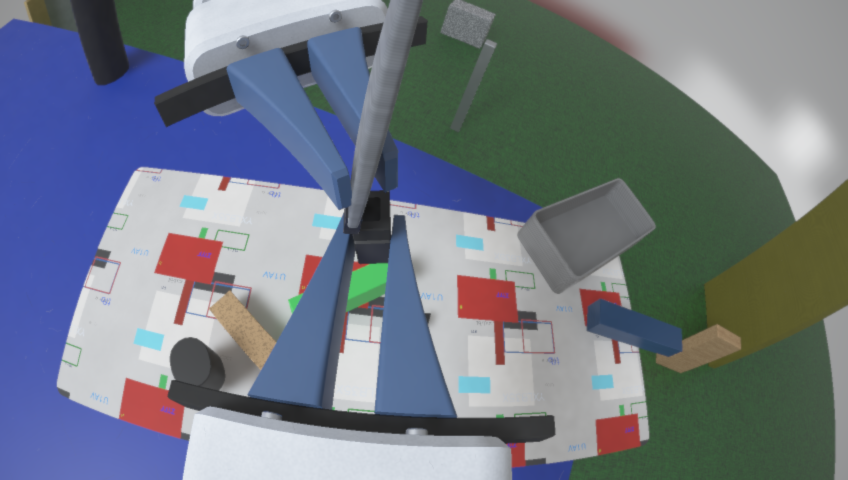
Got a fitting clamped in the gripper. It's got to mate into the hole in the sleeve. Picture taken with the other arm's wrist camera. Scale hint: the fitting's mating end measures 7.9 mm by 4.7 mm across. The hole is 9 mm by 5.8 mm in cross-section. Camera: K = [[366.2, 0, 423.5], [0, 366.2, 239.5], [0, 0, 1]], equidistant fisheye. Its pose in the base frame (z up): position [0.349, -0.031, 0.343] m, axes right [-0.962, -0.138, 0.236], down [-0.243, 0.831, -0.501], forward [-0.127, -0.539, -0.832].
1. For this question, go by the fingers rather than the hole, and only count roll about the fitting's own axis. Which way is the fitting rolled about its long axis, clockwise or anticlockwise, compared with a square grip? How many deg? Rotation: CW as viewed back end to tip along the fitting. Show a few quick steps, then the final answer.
Across its tip, its midline runs from [343, 222] to [358, 223]
Square in the fingers, that would run from [343, 225] to [358, 221]
So it's rolled about 24° clockwise
Answer: Clockwise, 24 deg
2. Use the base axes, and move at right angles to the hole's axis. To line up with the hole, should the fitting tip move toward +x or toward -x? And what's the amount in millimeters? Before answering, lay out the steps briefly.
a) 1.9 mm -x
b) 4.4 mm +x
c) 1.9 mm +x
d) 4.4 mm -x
Move to the right ≈ 6.6 mm, along [-0.92, -0.34, 0.17]
Move further from the camera ≈ 5.0 mm, along [0.34, -0.94, -0.03]
x: 6.6 × -0.92 + 5.0 × 0.34 = -4.4 mm
Answer: d
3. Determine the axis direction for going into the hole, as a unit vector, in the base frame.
[-0.17, -0.03, -0.99]
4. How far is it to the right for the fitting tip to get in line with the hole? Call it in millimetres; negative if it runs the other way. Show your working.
Tip at [351, 223], hole at [371, 209]
Gap along the axis ≈ 1.3 mm
Pushed straight in, it lands at [351, 225]
Its miss has a component of 21.6 px to the left
Scale that way ≈ 3.3 px/mm
Offset = 21.6 / 3.3 = 6.5 mm
Answer: 6.5
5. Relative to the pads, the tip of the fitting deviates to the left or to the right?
Left
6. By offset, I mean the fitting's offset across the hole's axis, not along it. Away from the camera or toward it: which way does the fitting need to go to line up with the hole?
away
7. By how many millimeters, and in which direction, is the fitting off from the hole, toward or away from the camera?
5.0 mm toward the camera
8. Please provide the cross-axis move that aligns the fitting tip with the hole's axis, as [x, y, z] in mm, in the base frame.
[-4.4, -6.9, 1.0]
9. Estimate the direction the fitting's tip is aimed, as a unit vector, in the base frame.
[0.04, 0.01, -1.00]
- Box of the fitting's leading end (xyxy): [342, 211, 358, 235]
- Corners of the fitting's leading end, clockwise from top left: [343, 211], [358, 212], [358, 235], [342, 234]
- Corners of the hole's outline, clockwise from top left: [362, 197], [380, 197], [380, 221], [361, 221]
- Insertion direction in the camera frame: [-0.07, 0.51, 0.86]
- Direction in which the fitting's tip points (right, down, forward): [-0.27, 0.50, 0.82]
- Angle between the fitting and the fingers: 97 deg
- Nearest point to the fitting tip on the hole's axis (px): [370, 206]
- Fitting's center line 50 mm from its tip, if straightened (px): [328, 80]
